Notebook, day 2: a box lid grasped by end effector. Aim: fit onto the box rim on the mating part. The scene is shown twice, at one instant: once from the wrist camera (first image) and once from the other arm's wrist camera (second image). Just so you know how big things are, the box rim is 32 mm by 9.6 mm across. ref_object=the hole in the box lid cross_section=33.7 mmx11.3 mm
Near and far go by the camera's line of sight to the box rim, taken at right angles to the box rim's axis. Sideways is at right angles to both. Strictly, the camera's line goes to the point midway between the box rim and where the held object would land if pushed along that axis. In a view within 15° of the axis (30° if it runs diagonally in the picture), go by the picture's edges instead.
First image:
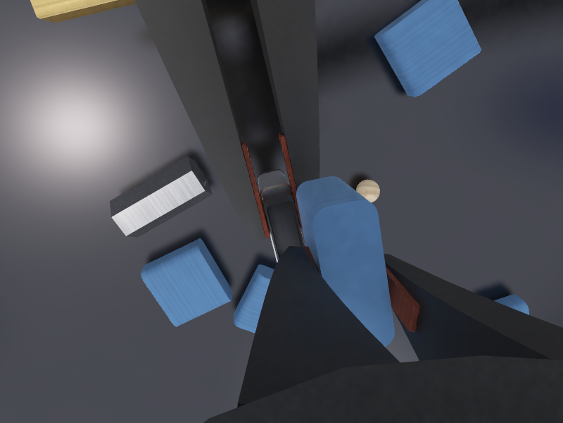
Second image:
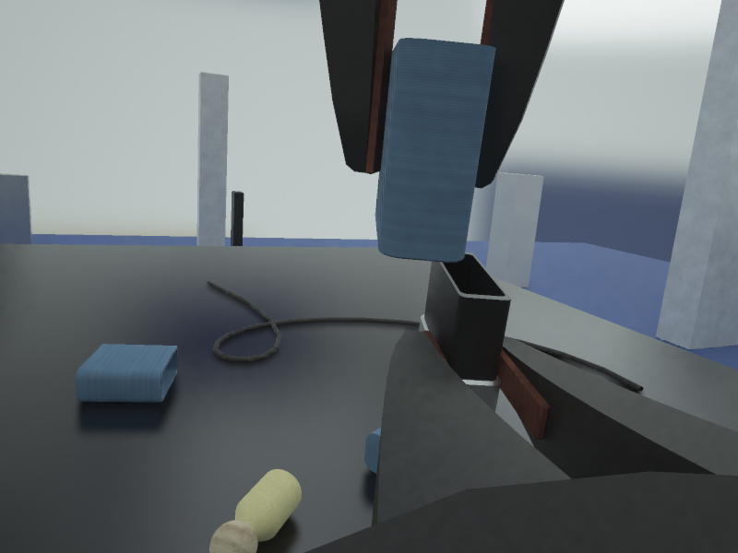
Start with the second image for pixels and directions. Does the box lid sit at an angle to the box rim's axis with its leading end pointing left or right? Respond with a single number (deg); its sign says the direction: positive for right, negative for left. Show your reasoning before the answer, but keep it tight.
Leading end at [413, 234]
30 mm back along its center line: [432, 73]
If it were straight, that would be at [432, 73]
The difference has a component of 0.0 px left
At about 5.55 px/mm, that's 0.0 / 5.55 = 0.0 mm
Its rear end leans asin(0.0 / 30) = 0° that way
Answer: 0
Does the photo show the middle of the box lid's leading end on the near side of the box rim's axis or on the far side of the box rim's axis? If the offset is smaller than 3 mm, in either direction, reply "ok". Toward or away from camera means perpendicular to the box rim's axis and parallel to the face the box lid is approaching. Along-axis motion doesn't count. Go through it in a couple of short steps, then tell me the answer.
The second image: leading end at [413, 234], box rim at [467, 271]
The first image: leading end at [328, 237], box rim at [288, 244]
Let g be the gap along the axis, d the offset away from the second image's camera, and s the offset to the right in the second image
s ≈ -11.6 mm
In the second image it looks 5.7 mm out along the axis: 0.96 g + 0.28 d + 0.01 s = 5.7
In the first image it looks 1.3 mm out along the axis: 0.33 g + 0.92 d - 0.23 s = 1.3
Solving: g = 7.3 mm, d = -4.1 mm
Answer: Near side
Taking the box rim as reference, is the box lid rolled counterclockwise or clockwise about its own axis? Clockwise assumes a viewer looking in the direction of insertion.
Clockwise
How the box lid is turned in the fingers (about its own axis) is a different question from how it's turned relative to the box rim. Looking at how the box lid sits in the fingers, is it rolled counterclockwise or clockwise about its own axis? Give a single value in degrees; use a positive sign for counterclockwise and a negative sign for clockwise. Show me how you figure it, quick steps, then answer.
Across its leading end, its midline runs from [376, 231] to [450, 237]
Square in the fingers, that would run from [377, 228] to [450, 240]
So it's rolled about 17° counterclockwise
Answer: 17
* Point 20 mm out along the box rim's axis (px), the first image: [295, 267]
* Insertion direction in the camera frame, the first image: [-0.07, -0.24, 0.97]
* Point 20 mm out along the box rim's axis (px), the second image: [482, 174]
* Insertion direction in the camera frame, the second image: [-0.09, 0.95, 0.31]
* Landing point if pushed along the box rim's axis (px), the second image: [409, 269]
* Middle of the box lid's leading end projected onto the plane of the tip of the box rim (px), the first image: [324, 230]
